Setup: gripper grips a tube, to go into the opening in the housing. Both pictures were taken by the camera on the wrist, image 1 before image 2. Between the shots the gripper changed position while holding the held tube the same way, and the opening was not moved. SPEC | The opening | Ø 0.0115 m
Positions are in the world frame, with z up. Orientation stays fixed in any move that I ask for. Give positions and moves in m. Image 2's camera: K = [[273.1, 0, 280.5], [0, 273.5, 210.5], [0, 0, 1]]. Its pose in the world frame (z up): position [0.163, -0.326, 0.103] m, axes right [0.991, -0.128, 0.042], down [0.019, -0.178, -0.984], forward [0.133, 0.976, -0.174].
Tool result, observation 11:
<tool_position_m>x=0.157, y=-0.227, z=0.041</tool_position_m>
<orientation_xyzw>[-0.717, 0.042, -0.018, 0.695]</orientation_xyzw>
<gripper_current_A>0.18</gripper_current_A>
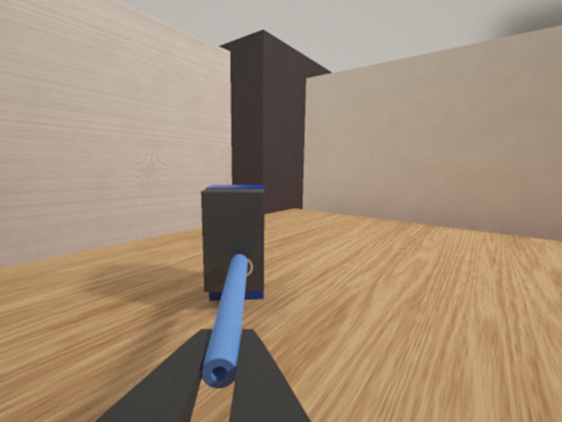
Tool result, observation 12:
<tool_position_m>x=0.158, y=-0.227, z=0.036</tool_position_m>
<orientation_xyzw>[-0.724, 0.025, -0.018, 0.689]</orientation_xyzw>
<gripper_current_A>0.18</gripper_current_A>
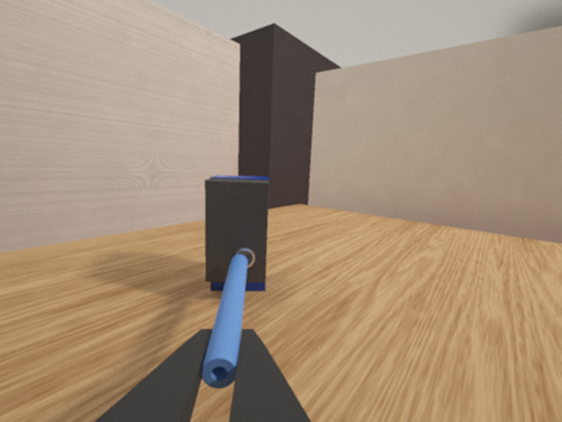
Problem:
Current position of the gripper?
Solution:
x=0.158, y=-0.227, z=0.036
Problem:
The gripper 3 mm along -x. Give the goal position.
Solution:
x=0.155, y=-0.227, z=0.036
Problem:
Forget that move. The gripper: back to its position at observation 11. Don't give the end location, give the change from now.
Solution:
x=-0.001, y=0.000, z=0.005
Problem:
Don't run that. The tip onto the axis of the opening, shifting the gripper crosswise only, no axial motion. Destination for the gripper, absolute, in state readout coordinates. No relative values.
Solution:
x=0.161, y=-0.227, z=0.037
